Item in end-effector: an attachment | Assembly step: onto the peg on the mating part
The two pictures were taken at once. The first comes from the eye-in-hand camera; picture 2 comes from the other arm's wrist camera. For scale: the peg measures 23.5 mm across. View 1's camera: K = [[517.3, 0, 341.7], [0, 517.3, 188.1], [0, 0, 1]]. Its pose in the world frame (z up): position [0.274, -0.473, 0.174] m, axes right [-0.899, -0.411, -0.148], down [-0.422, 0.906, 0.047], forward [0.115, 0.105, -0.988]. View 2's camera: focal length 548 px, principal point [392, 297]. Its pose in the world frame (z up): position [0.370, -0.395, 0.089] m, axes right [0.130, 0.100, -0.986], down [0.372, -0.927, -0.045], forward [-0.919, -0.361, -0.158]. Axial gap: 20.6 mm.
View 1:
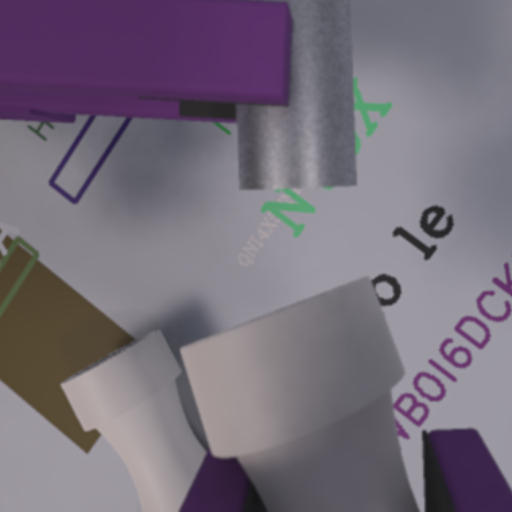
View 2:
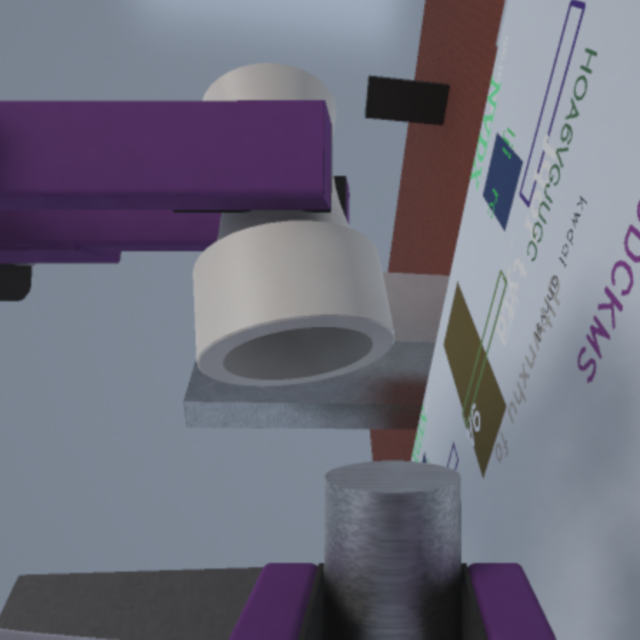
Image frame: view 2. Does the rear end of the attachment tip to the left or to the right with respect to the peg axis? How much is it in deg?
Left, 9.0°
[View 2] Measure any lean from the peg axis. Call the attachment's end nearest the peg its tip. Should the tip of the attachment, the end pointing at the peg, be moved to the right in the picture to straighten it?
No
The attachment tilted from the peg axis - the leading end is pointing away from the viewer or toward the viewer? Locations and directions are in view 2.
Toward
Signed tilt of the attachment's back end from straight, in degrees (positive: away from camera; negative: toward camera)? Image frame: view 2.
+19.6°
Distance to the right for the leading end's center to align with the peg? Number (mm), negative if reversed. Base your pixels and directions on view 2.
16.2
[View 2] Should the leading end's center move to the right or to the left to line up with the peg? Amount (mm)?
Right, 16.2 mm
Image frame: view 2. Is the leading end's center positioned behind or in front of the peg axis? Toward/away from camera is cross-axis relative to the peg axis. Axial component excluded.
In front
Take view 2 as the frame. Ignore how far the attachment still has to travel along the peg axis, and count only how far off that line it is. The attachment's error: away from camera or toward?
Toward the camera.
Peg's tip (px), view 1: [298, 187]
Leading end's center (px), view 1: [277, 310]
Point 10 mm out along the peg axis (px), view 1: [300, 237]
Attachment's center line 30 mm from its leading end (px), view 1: [339, 489]
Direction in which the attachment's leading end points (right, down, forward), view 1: [-0.35, -0.92, 0.17]
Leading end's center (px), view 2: [300, 356]
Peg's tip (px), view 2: [392, 474]
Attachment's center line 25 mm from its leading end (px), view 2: [284, 232]
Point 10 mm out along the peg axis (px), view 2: [392, 416]
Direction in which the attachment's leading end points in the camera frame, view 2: [0.18, 0.90, -0.40]
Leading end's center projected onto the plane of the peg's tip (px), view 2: [298, 479]
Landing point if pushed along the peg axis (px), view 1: [273, 189]
